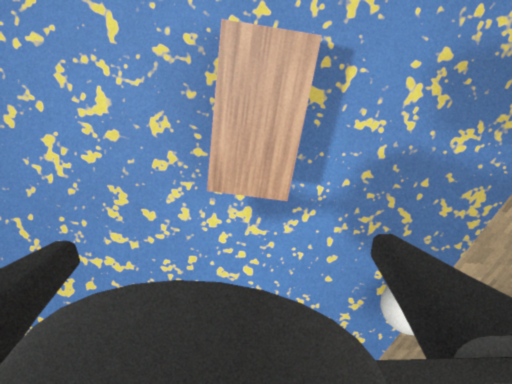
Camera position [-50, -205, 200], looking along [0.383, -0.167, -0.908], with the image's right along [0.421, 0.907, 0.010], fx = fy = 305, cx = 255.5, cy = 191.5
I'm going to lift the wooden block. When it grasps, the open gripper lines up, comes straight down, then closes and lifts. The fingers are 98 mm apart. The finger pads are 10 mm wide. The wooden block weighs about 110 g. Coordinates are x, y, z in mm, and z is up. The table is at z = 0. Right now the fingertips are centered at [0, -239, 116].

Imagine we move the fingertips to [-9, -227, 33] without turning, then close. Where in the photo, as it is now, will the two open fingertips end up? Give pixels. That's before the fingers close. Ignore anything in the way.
[161, 143] and [336, 139]

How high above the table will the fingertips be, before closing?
33 mm

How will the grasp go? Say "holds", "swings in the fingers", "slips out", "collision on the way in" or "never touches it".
holds

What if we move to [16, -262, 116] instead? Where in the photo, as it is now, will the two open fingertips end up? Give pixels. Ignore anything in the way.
[54, 305] and [323, 299]

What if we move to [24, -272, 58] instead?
[112, 243] and [289, 239]

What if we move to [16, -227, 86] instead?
[158, 229] and [384, 224]

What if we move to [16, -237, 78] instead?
[144, 227] and [356, 223]

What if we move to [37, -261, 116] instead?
[93, 341] and [344, 335]

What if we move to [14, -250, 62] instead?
[132, 217] and [322, 213]

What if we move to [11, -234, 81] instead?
[144, 219] and [362, 214]

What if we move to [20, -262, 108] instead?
[72, 300] and [322, 294]
